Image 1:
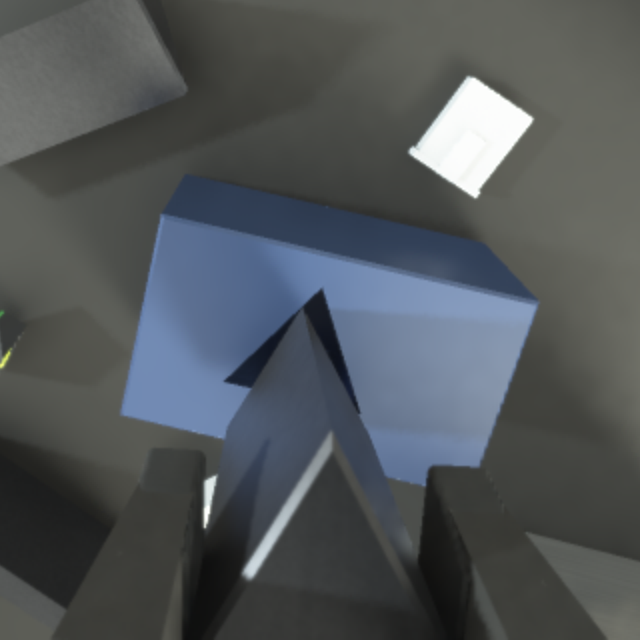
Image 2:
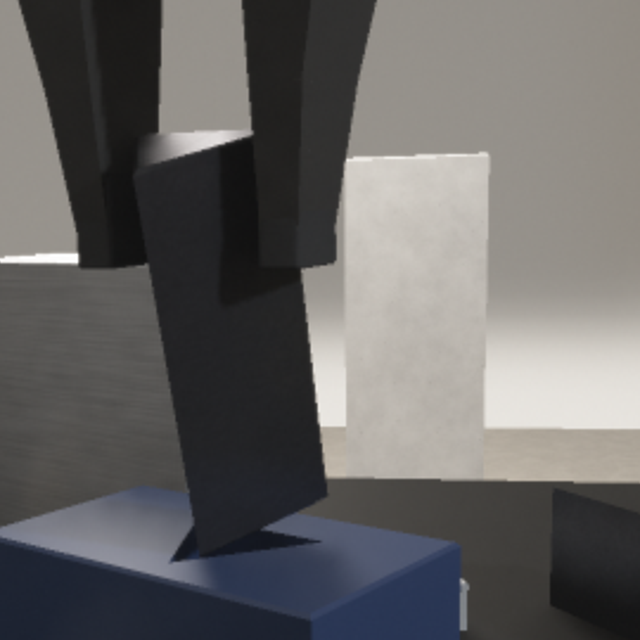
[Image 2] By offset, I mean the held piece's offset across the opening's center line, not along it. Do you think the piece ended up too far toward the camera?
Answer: No
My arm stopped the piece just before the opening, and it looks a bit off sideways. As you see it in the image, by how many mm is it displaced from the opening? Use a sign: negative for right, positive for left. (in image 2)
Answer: -2.4 mm
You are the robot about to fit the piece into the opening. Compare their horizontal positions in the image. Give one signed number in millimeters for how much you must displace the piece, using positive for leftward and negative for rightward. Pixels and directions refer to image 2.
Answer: +2.4 mm
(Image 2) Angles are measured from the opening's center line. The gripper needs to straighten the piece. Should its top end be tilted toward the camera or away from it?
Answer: away
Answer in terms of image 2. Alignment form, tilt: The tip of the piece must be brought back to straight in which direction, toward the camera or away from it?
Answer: The tip must be brought back 14° toward the camera.
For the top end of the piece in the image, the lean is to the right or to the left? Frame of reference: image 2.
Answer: left
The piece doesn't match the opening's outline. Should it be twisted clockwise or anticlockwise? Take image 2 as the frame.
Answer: clockwise
